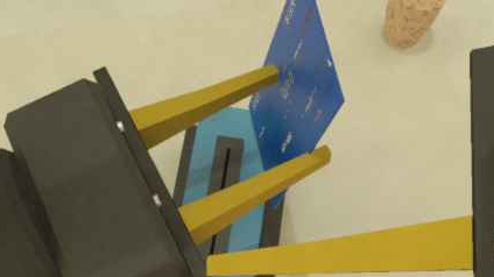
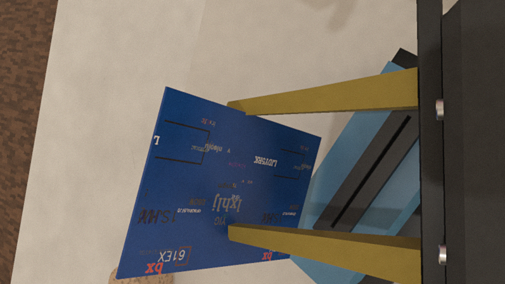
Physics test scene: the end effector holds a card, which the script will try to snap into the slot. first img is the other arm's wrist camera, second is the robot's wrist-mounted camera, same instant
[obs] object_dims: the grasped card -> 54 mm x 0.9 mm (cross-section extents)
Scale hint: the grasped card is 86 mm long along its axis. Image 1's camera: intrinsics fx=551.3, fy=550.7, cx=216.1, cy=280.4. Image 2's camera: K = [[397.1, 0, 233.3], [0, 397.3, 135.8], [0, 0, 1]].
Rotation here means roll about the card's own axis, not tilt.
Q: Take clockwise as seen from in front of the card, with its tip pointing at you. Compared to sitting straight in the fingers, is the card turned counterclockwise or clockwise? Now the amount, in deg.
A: Counterclockwise, 12.5°
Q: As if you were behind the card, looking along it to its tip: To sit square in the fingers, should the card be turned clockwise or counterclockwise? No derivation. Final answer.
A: Counterclockwise
